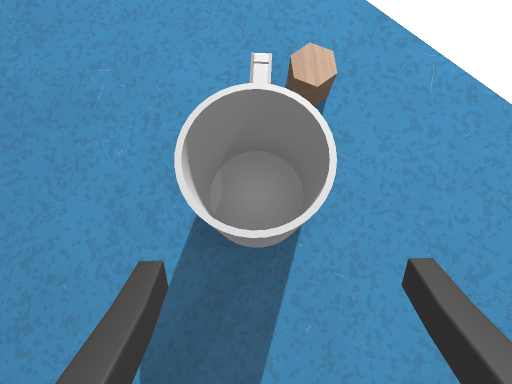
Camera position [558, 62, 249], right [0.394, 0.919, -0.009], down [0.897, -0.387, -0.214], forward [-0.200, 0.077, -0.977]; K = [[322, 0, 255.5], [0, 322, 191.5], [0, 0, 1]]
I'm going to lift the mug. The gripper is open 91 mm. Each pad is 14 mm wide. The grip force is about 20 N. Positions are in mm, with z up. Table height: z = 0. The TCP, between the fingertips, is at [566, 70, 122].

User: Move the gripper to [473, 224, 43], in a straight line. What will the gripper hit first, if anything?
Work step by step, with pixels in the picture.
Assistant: Path of the gripper's tip: [285, 274] to [419, 60]
Height above the table: 122 mm to 43 mm
After 106 mm, a finger hits the mug at [296, 115].
Answer: The mug

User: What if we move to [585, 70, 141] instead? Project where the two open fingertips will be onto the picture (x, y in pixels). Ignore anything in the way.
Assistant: [169, 334] and [460, 331]

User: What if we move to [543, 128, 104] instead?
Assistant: [277, 176] and [473, 174]

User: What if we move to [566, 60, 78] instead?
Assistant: [171, 279] and [348, 278]

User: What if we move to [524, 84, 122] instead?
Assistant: [163, 165] and [385, 162]

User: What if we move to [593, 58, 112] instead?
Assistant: [167, 353] and [399, 351]

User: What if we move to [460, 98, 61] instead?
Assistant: [178, 97] and [321, 95]

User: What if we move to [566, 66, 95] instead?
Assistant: [174, 276] and [370, 274]

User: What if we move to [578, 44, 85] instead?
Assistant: [146, 319] and [335, 317]
